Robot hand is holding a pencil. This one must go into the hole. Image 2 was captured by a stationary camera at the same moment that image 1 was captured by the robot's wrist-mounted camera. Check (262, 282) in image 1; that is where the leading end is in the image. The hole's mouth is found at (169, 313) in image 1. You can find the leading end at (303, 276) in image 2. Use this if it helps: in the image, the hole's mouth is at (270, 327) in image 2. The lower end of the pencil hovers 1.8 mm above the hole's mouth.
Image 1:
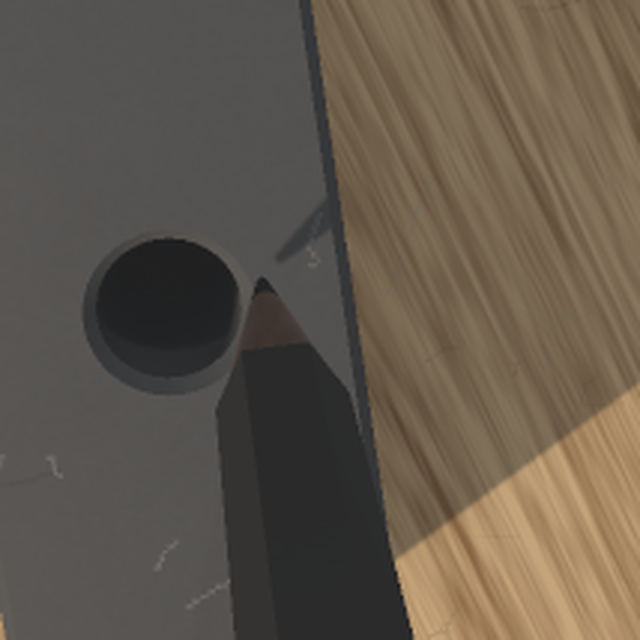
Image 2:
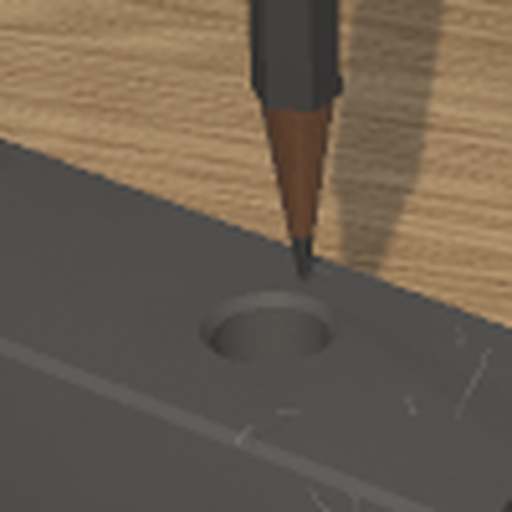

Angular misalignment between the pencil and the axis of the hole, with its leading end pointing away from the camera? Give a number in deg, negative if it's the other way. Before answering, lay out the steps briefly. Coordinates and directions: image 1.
Leading end at (262, 282)
50 mm back along its center line: (313, 581)
If it were straight, that would be at (318, 562)
The difference has a component of 18.5 px away from the camera
At about 15.07 px/mm, that's 18.5 / 15.07 = 1.2 mm
Its back end leans asin(1.2 / 50) = 1° that way, so its leading end points toward the camera
Answer: -1
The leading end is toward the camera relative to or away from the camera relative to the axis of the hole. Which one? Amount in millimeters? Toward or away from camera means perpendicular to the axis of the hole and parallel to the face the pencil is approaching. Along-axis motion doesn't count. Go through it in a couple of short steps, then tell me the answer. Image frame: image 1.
Image 1: leading end at (262, 282), hole at (169, 313)
Image 2: leading end at (303, 276), hole at (270, 327)
Let g be the gap along the axis, d the offset away from image 1's camera, and s the offset to the right in image 1
s ≈ 8.8 mm
In image 1 it looks -2.3 mm out along the axis: 0.36 g + 0.93 d - 0.07 s = -2.3
In image 2 it looks 5.7 mm out along the axis: 0.86 g - 0.35 d + 0.38 s = 5.7
Solving: g = 1.7 mm, d = -2.5 mm
Answer: Toward, 2.5 mm
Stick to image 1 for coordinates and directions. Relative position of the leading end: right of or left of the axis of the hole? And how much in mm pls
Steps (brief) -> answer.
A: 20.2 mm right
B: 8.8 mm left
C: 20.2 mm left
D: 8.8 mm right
Leading end at (262, 282), hole at (169, 313)
Gap along the axis ≈ 1.8 mm
Pushed straight in, it lands at (260, 275)
Its miss has a component of 95.5 px right
Scale that way ≈ 10.89 px/mm
Offset = 95.5 / 10.89 = 8.8 mm
Answer: D
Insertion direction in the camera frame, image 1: [0.00, -0.15, 0.99]
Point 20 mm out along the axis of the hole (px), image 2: (261, 174)
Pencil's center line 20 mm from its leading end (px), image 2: (297, 125)
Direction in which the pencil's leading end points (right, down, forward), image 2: [-0.03, 0.84, 0.55]
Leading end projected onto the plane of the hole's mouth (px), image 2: (303, 289)
